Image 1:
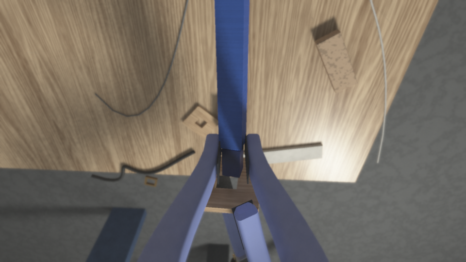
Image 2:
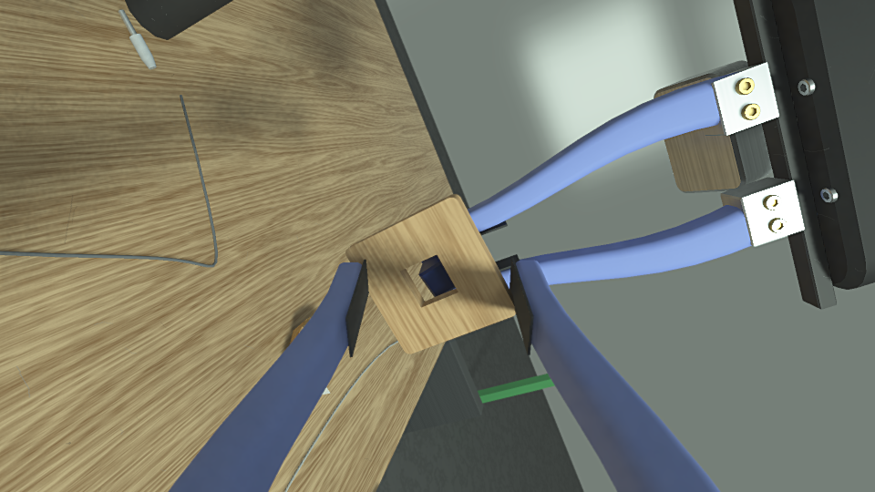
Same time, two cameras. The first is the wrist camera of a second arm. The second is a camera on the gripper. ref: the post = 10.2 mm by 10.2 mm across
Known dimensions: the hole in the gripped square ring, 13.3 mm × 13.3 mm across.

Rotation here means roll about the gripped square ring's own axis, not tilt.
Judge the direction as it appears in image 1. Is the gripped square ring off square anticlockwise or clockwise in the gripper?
Clockwise

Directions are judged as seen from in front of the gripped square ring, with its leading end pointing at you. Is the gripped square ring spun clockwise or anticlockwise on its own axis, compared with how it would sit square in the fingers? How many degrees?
29 deg clockwise

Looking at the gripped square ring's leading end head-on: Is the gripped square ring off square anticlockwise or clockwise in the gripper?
Clockwise

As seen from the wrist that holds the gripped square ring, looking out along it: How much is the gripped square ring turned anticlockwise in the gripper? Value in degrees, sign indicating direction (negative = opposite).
29

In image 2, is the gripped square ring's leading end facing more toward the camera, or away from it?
Away
